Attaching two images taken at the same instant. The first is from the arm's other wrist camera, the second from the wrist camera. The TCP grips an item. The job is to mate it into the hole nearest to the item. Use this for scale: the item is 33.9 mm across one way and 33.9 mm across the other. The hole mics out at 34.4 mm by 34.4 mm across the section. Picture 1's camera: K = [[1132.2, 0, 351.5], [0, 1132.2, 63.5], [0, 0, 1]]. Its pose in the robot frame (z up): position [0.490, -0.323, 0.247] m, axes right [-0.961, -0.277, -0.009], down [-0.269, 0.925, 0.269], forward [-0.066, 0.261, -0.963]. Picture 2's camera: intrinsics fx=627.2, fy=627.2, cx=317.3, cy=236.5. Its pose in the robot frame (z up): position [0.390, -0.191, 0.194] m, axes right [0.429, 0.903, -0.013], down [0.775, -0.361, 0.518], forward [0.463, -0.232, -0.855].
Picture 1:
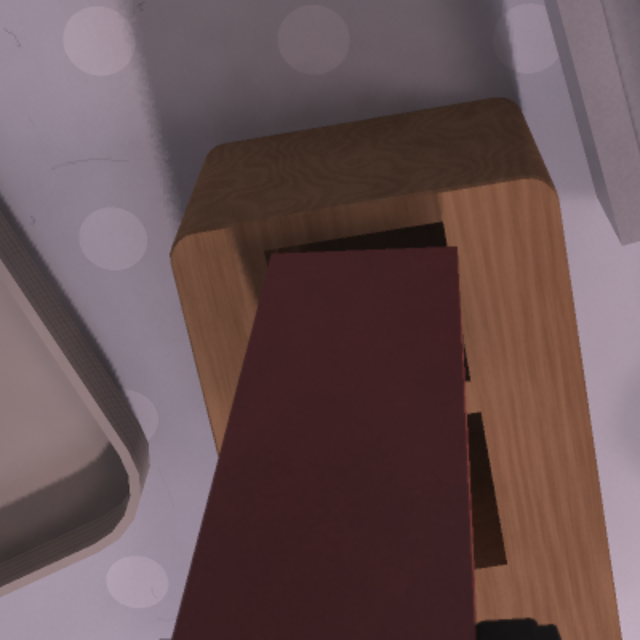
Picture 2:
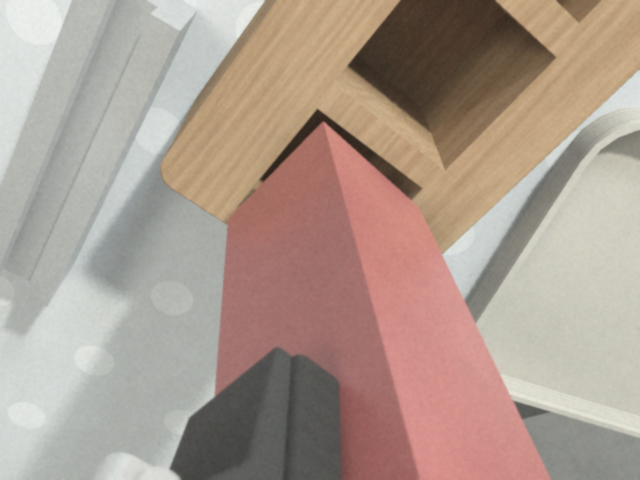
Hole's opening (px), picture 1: [369, 317]
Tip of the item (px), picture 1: [370, 330]
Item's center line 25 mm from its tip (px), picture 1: [363, 415]
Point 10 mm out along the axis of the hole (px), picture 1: [369, 343]
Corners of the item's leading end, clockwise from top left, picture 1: [271, 253], [457, 246], [466, 403], [290, 408]
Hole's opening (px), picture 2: [328, 197]
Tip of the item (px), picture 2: [324, 213]
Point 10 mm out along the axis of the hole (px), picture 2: [328, 216]
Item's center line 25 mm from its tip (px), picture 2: [335, 267]
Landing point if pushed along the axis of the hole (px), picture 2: [324, 199]
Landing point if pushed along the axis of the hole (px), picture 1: [370, 311]

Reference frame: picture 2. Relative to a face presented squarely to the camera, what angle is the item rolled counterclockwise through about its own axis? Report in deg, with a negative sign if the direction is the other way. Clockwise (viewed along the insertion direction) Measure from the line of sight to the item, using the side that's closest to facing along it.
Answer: 36

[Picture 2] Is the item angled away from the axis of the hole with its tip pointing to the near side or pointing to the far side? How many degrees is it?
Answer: 1° to the far side

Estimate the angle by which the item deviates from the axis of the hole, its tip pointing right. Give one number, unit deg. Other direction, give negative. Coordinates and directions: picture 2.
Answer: -6

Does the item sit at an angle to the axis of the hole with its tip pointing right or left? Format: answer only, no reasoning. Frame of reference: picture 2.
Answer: Left

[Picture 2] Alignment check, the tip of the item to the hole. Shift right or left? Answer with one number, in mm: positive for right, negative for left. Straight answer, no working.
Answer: 1.0

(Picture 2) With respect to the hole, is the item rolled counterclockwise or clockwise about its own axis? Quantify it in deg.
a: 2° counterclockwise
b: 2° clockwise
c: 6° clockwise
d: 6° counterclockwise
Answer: c

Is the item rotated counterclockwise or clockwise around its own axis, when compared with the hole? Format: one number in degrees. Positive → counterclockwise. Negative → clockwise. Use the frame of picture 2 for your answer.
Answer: -6
